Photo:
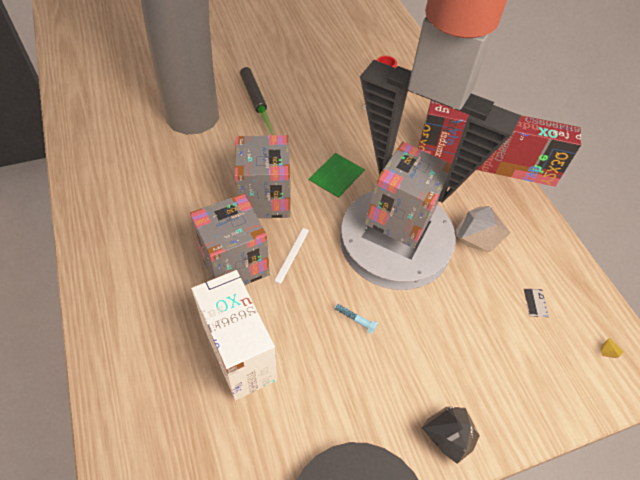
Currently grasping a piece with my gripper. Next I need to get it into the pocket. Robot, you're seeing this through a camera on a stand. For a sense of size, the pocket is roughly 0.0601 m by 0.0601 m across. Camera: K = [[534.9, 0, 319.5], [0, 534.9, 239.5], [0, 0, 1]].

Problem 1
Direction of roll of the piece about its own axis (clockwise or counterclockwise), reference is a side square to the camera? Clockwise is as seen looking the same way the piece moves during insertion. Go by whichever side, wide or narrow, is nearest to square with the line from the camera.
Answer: Clockwise

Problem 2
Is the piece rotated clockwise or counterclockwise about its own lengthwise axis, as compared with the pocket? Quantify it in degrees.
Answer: 1 deg clockwise

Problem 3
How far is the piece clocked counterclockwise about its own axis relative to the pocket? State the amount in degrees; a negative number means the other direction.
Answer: -1

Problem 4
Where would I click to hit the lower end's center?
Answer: (400, 217)

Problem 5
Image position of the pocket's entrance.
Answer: (396, 228)

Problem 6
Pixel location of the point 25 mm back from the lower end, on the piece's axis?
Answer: (405, 203)

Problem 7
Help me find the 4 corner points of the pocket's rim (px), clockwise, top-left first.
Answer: (383, 200), (431, 220), (411, 260), (360, 237)

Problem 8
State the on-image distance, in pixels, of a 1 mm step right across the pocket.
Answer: 0.9

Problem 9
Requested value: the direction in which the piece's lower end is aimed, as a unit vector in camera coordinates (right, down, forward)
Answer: [-0.09, 0.55, 0.83]

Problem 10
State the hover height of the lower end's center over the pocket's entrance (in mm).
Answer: 22.5

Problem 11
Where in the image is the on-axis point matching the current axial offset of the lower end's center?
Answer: (400, 216)

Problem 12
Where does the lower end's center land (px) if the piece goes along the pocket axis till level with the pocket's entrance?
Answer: (396, 230)

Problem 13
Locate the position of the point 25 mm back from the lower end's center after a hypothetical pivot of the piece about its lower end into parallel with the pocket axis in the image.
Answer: (404, 203)
